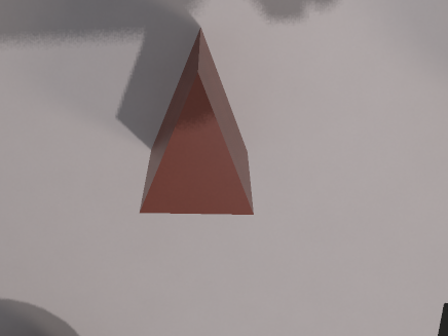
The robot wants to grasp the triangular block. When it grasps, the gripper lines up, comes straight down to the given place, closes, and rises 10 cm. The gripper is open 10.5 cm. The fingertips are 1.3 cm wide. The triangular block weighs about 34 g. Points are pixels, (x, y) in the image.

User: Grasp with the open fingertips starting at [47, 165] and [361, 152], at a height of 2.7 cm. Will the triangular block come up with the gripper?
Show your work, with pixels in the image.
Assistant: Way in: clear.
The fingers overlap it by 1.6 cm from their tips.
Width at the pads: 3.2 cm
Once gripped, the pads press on it about 20° from head-on.
Weight: about 34 g
Center of mass: [198, 139], 0.5 cm horizontally from the middle of where it's gripped
The pads can hold that.
Answer: Yes
